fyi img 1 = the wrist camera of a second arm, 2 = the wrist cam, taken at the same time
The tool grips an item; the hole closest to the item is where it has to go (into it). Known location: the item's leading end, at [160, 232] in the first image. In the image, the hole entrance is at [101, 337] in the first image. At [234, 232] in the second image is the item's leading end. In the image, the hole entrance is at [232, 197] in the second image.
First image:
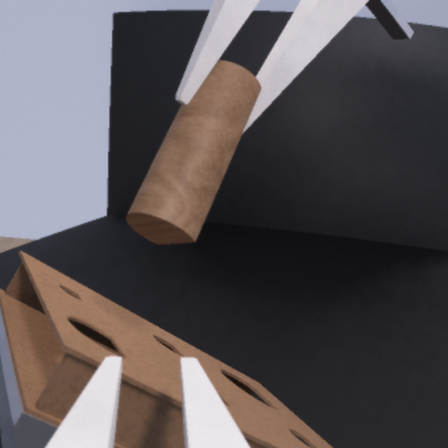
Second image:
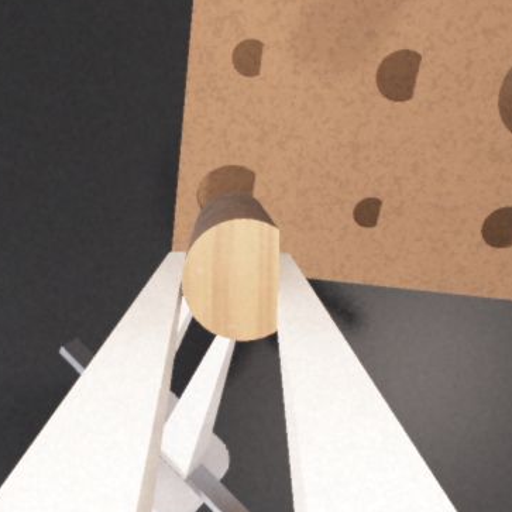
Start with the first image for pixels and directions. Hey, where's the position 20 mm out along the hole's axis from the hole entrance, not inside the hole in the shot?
[131, 290]

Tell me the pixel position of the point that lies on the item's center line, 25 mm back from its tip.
[186, 176]

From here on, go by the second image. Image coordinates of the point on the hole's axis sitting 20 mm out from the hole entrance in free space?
[232, 219]

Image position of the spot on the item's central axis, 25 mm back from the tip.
[236, 245]

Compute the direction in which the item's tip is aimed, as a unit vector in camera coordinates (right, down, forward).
[-0.02, -0.10, 0.99]

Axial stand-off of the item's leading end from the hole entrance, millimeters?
42.8 mm

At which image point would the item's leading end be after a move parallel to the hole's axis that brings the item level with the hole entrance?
[235, 184]

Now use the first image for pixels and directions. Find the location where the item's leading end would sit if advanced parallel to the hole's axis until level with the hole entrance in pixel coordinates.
[98, 332]

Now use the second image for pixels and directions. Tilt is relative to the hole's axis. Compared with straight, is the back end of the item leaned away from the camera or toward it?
Toward the camera

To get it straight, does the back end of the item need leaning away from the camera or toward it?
Away from the camera

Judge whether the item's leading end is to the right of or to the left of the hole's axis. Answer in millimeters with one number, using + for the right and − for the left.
0.9

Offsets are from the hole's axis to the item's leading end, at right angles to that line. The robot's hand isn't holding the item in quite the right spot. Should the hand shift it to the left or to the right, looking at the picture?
It should shift it to the left.

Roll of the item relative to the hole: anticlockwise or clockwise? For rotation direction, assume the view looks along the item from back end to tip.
anticlockwise

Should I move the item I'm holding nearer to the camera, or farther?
I should move it farther.

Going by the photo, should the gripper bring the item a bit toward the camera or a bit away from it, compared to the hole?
A bit away from the camera, 6.0 mm.
